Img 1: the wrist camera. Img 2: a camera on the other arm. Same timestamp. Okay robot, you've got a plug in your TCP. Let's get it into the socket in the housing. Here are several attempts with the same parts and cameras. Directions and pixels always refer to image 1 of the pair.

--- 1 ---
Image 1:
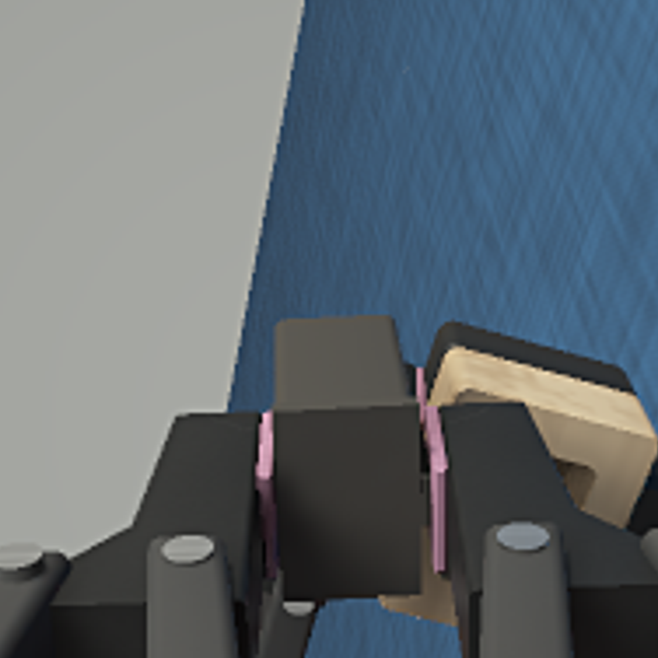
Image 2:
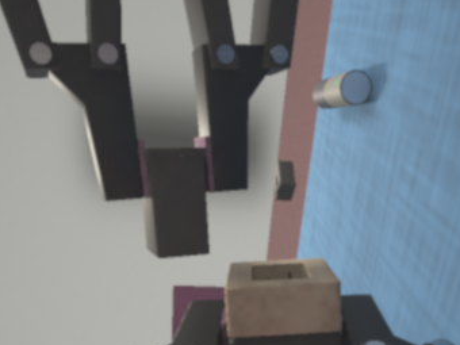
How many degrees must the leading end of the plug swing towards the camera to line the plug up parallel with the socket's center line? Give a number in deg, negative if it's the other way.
0

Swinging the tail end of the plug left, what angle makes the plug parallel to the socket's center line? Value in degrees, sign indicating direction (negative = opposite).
1

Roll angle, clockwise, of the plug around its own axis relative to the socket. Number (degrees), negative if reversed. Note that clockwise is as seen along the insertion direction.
-19

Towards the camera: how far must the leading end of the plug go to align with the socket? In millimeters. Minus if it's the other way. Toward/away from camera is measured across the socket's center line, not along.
-25

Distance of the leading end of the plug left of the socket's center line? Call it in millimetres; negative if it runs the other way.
19

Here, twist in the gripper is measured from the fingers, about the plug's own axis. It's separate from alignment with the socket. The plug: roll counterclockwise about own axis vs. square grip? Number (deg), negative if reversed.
0
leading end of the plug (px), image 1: [338, 396]
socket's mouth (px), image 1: [516, 525]
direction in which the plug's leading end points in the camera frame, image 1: [-0.04, -0.42, 0.91]

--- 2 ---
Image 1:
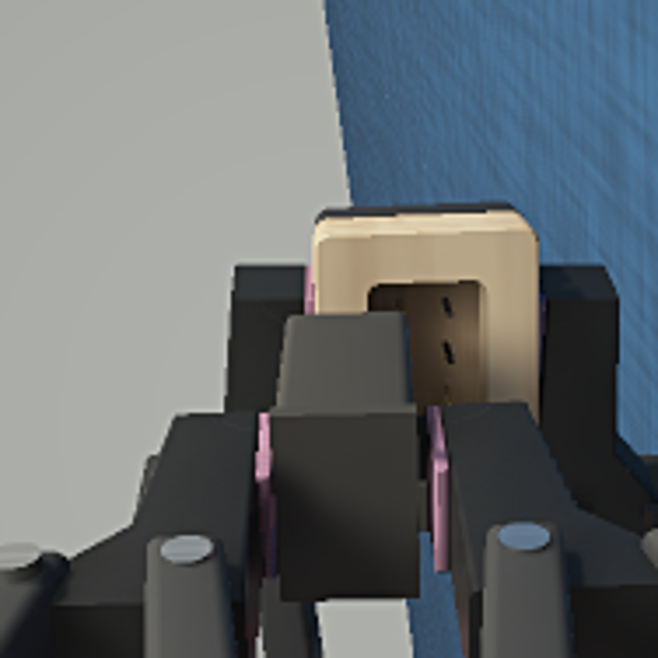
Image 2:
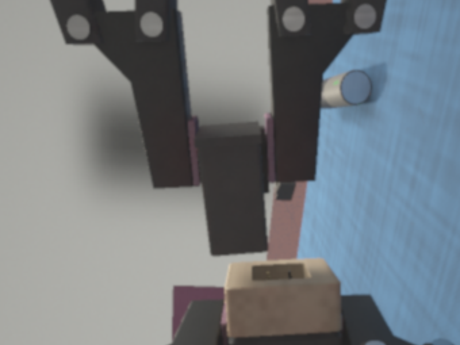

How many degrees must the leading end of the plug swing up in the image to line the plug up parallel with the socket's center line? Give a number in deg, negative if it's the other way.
-11

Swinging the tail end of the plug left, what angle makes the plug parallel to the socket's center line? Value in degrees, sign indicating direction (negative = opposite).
-1

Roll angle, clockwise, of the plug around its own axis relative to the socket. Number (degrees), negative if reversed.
0

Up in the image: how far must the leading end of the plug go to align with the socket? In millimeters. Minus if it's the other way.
1

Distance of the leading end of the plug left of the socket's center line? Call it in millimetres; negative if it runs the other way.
10

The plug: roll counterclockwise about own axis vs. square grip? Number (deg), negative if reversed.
0
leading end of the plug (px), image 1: [349, 391]
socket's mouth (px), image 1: [428, 365]
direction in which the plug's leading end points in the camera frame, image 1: [0.02, -0.46, 0.89]

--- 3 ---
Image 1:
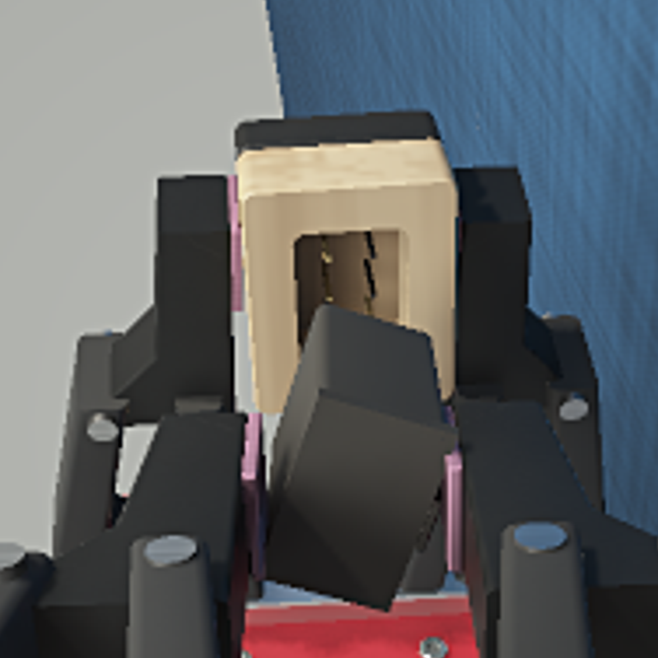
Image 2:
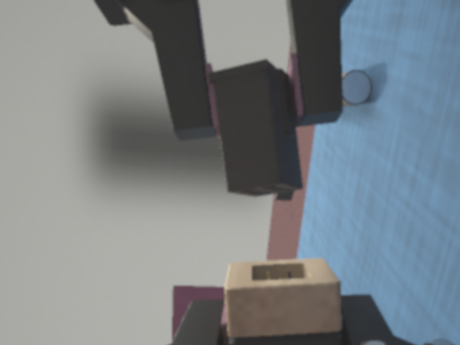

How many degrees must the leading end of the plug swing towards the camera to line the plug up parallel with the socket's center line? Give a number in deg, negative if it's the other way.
10

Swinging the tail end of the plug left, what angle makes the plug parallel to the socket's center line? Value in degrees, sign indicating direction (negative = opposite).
-3

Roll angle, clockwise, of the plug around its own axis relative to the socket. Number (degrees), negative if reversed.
20

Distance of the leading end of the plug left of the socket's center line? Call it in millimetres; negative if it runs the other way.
2

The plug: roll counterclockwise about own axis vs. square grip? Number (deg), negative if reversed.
-20
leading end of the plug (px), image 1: [350, 393]
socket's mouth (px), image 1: [352, 303]
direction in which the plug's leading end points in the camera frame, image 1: [-0.01, -0.44, 0.90]

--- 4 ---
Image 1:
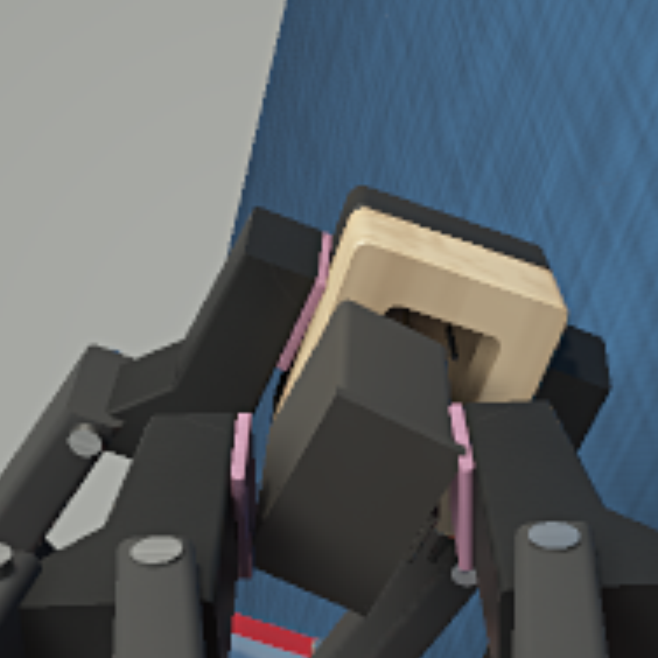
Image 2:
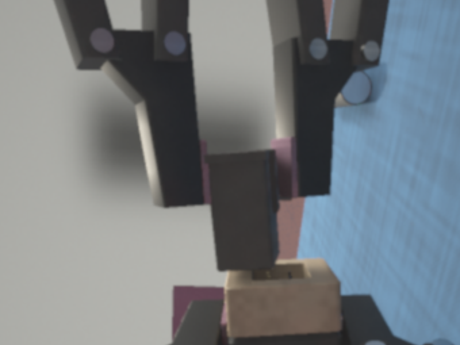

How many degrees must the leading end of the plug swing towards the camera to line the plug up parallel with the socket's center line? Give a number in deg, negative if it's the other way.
-1

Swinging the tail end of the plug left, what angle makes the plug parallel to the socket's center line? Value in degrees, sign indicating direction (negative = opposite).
-2

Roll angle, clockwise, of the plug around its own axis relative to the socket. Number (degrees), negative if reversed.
7

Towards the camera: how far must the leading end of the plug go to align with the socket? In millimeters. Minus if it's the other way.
-3

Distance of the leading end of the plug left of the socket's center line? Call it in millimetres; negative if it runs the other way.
7

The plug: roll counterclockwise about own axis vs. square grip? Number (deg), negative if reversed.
-29
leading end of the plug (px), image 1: [356, 391]
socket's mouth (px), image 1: [415, 397]
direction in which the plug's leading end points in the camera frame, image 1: [0.03, -0.46, 0.89]

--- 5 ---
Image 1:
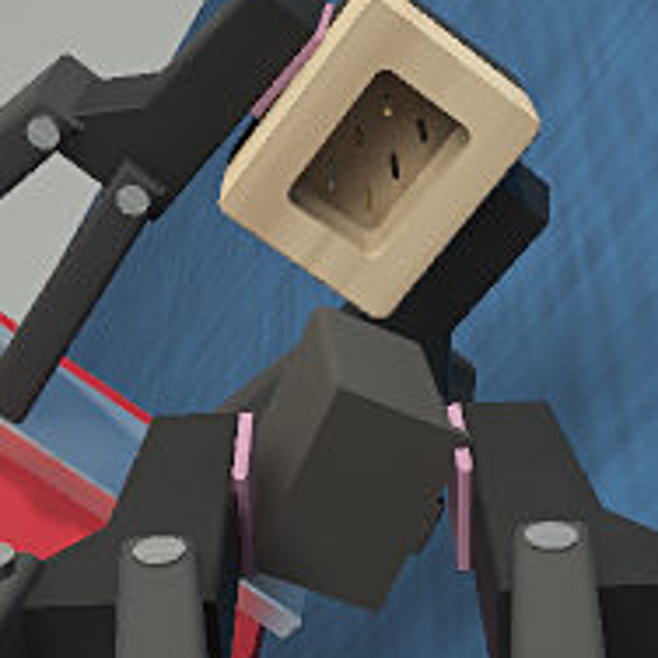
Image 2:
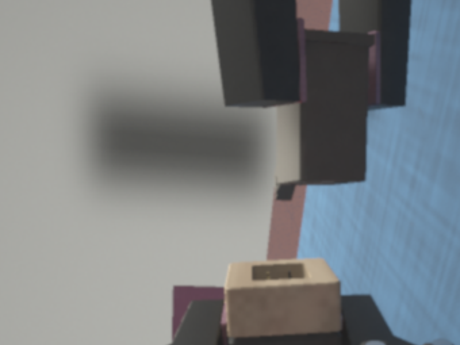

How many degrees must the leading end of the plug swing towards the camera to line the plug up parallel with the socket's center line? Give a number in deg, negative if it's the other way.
2

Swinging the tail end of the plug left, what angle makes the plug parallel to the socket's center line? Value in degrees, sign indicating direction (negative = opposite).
5

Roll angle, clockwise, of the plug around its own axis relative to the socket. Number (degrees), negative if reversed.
-12

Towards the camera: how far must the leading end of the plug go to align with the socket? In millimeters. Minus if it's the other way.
22

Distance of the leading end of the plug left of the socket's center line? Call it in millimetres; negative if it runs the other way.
7

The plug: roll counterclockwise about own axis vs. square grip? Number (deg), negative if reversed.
-27
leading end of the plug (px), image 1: [335, 398]
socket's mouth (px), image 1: [378, 166]
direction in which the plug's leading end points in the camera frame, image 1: [-0.09, -0.41, 0.91]
